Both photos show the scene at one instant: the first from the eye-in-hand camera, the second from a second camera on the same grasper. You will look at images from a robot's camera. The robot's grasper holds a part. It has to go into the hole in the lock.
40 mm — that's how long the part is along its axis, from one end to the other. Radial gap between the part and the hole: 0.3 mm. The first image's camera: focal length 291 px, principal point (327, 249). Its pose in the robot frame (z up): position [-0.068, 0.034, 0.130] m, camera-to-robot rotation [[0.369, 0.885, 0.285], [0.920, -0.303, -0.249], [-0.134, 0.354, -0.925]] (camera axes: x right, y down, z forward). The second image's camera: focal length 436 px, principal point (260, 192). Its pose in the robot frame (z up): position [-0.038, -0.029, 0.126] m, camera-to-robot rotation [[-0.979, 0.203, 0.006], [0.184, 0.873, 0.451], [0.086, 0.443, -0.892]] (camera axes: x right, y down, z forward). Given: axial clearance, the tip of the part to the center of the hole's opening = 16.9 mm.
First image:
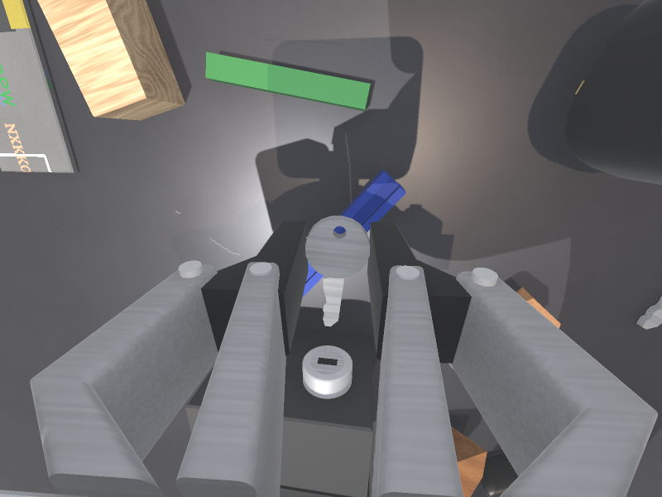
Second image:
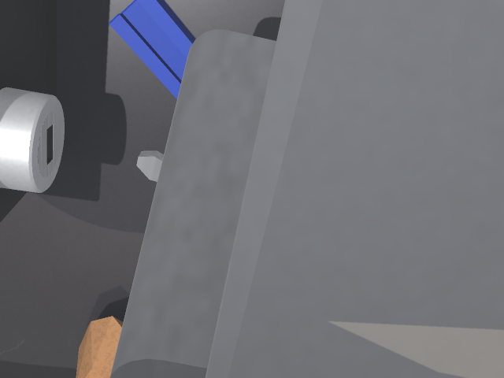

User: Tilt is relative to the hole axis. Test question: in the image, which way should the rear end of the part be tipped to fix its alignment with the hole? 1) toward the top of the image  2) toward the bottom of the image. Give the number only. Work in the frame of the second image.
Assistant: 1
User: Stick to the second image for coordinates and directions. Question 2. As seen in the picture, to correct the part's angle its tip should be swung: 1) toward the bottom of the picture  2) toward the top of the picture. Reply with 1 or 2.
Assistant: 1
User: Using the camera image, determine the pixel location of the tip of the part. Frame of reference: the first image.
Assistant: (328, 323)
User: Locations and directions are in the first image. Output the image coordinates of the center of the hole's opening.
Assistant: (327, 361)
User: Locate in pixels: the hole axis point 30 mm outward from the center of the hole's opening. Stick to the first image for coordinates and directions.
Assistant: (328, 291)
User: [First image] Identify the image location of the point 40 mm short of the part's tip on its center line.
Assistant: (341, 218)
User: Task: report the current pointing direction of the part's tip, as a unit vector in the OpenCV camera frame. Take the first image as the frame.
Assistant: [-0.10, 0.90, 0.43]
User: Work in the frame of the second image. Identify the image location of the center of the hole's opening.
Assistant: (49, 144)
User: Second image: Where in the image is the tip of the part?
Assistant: (139, 158)
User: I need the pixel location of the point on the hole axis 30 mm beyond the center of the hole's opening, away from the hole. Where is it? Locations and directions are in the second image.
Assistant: (204, 168)
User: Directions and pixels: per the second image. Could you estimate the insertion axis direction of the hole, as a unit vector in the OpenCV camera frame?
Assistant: [-0.98, -0.14, -0.17]
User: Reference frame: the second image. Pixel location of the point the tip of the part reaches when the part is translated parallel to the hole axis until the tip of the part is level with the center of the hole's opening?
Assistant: (50, 144)
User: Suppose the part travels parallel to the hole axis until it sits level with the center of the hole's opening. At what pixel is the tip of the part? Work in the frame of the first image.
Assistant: (327, 361)
